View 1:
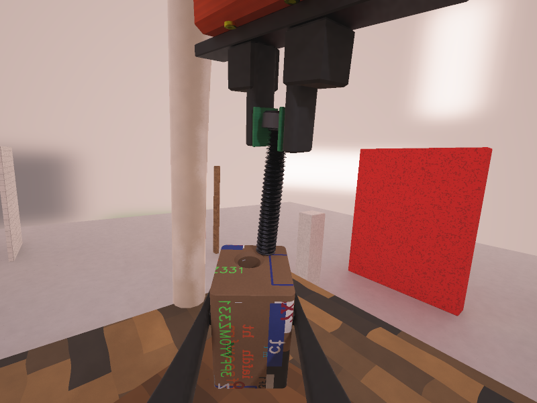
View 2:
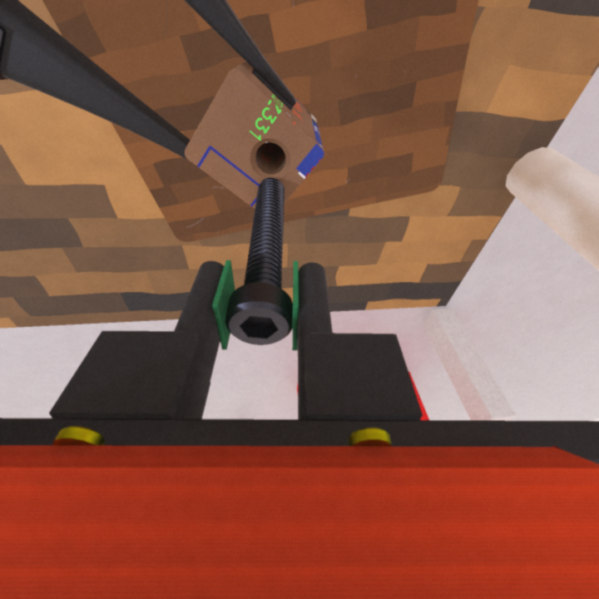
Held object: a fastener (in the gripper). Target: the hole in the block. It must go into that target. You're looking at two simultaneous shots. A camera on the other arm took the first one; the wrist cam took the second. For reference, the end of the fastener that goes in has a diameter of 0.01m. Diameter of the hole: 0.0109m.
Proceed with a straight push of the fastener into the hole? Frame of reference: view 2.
Not yet. Swing the fastener's back end 5° closer to the camera, pivoting on its tip. Move the fastener 2.2 mm left and 9.9 mm closer to the camera. Then slide it straight in.
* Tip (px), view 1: (265, 251)
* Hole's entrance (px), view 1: (249, 259)
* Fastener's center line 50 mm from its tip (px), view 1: (276, 149)
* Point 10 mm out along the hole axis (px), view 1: (249, 240)
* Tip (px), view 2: (271, 189)
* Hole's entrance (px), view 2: (270, 160)
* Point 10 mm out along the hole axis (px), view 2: (268, 169)
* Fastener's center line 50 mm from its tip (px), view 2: (263, 280)
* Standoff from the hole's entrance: 0.6 mm
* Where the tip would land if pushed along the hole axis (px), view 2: (271, 188)
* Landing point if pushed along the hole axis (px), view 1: (265, 252)
